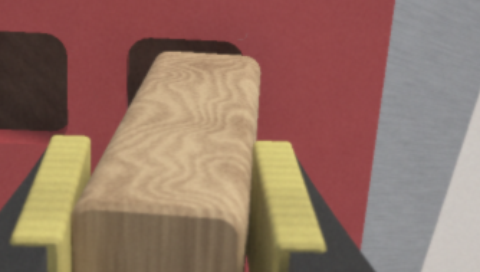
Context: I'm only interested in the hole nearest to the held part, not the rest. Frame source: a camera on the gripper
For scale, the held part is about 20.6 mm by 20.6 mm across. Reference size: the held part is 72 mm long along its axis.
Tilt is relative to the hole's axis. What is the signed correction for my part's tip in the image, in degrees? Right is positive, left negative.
-7°
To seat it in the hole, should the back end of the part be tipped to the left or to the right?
right
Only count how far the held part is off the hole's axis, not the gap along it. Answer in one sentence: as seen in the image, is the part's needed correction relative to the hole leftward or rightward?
Its needed correction is leftward.
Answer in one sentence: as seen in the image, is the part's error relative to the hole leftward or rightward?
Its error is rightward.
